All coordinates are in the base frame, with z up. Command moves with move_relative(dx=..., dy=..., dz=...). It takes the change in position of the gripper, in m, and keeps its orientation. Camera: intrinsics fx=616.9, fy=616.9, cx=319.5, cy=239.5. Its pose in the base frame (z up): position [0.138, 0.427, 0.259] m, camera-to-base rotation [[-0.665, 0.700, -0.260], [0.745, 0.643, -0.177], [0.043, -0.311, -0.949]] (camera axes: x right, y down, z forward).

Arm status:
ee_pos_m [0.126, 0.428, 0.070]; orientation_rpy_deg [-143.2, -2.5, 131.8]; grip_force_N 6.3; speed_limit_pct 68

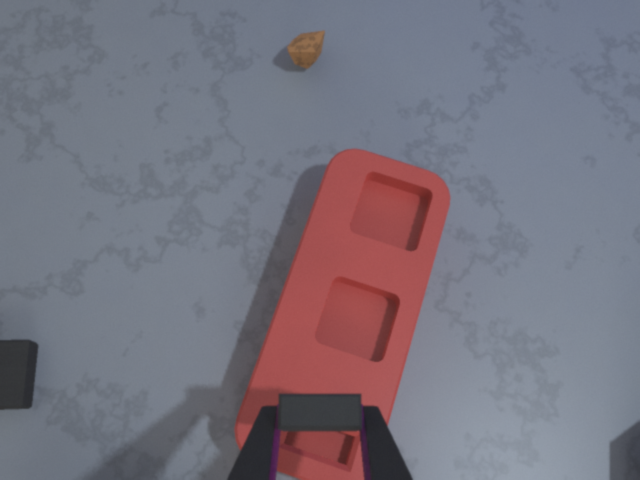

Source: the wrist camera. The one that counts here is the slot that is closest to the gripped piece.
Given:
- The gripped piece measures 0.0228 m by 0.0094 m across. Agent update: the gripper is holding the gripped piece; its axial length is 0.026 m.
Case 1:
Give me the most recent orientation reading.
[-143.2, -2.5, 131.8]

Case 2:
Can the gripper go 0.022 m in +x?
move_relative(dx=0.022, dy=0.000, dz=0.000)

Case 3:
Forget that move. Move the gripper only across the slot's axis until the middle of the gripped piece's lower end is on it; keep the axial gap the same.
move_relative(dx=0.005, dy=0.006, dz=0.000)
